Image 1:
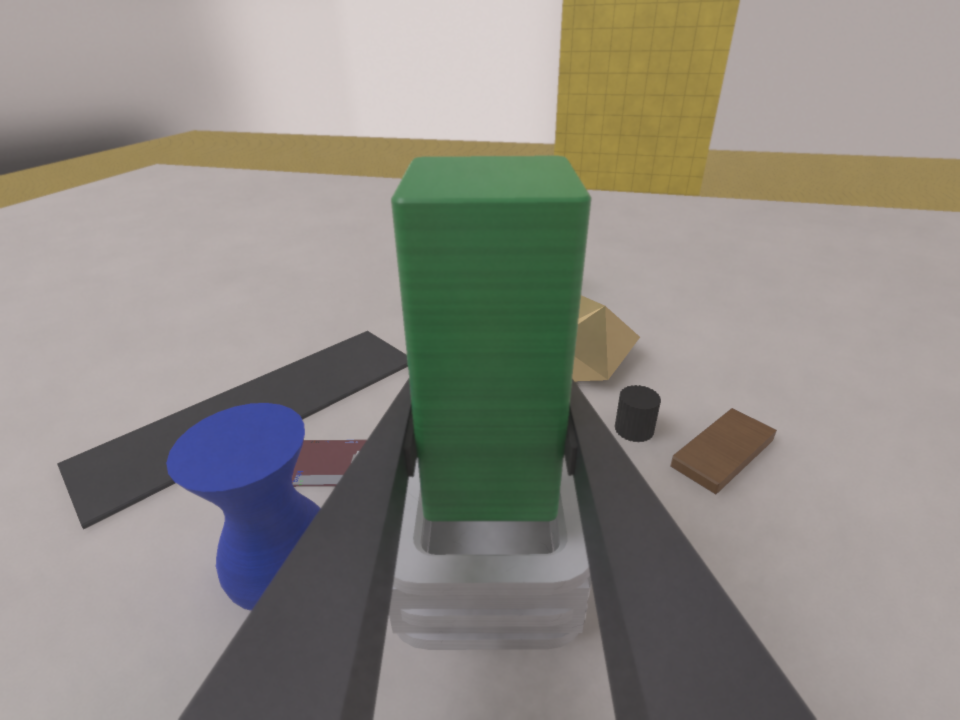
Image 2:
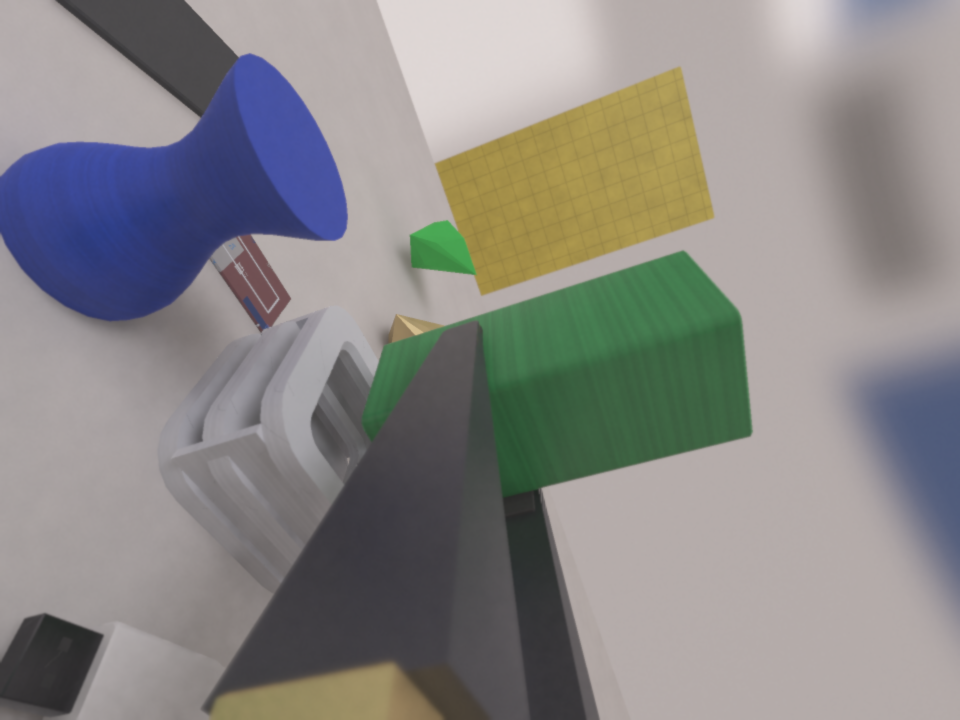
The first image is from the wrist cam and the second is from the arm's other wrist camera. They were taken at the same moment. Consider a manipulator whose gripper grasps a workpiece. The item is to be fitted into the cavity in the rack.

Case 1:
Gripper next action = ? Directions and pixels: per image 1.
Shift the workpiece 2 mm away from the viewer. Then slide it straight in.
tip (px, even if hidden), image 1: x=489, y=473
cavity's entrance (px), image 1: x=489, y=494
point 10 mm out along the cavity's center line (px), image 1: x=489, y=472
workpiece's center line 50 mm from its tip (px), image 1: x=489, y=331
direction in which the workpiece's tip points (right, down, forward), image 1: [0.01, 0.84, 0.54]
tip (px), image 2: x=401, y=428
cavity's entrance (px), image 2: x=367, y=434
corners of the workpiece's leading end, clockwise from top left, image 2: x=383, y=344, x=430, y=431, x=420, y=519, x=359, y=423
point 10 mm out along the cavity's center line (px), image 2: x=398, y=425
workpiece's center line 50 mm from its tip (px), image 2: x=570, y=380
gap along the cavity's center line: 11 mm
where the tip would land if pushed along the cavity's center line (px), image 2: x=366, y=438
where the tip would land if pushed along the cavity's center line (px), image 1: x=490, y=498
